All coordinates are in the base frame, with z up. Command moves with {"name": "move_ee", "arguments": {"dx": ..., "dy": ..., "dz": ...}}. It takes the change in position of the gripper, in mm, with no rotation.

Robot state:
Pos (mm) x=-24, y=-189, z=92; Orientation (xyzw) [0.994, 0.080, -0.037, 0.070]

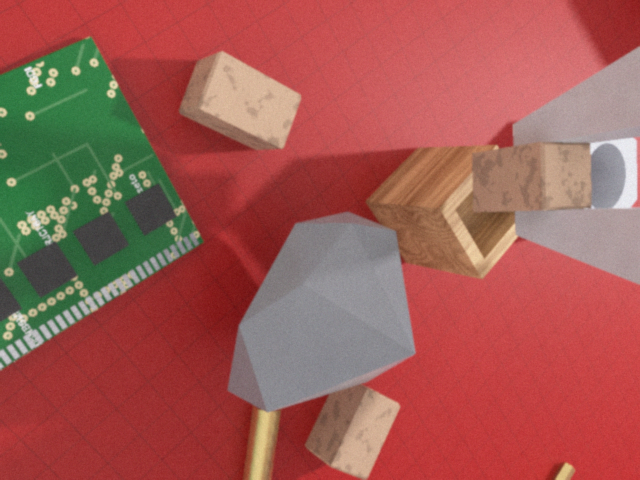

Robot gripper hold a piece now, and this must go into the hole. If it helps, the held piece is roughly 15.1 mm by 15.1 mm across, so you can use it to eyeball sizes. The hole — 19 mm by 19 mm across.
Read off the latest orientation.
[0.994, 0.080, -0.037, 0.070]
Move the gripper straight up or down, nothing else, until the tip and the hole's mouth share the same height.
{"name": "move_ee", "arguments": {"dx": 0, "dy": 0, "dz": -9}}
